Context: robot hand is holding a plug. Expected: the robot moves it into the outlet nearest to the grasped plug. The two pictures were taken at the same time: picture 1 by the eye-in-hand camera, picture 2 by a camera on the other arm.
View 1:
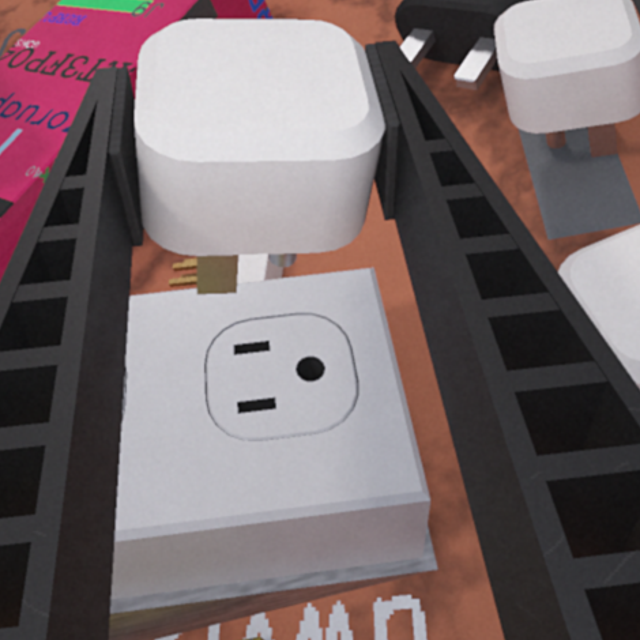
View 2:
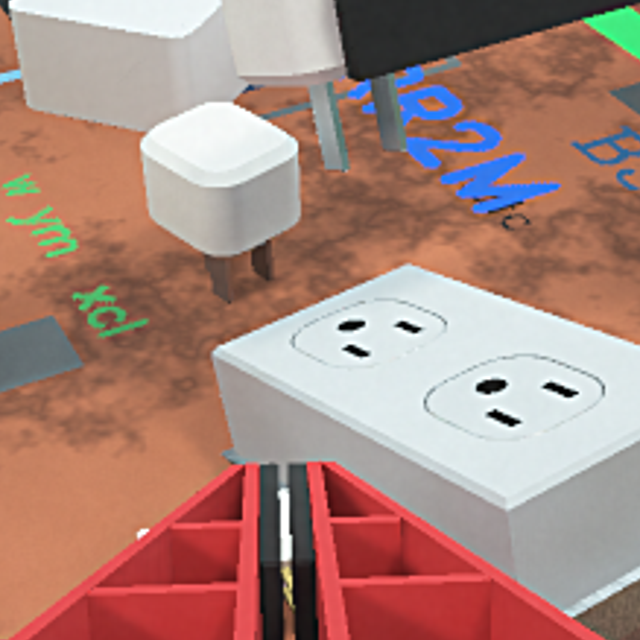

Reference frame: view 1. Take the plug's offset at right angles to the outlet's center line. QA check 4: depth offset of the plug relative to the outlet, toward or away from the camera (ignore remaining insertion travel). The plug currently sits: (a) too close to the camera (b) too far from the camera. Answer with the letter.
a
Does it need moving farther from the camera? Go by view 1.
Yes.
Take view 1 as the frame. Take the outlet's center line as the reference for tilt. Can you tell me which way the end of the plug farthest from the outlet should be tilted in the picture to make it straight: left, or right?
Left
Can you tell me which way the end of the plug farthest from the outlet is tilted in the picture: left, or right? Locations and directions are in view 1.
Right
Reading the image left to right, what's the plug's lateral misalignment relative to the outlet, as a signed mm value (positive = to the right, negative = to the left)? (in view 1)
-3.8 mm
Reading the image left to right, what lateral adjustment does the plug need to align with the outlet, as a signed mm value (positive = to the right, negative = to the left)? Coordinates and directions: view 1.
+3.8 mm
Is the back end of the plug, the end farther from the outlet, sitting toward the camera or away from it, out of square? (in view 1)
Toward the camera
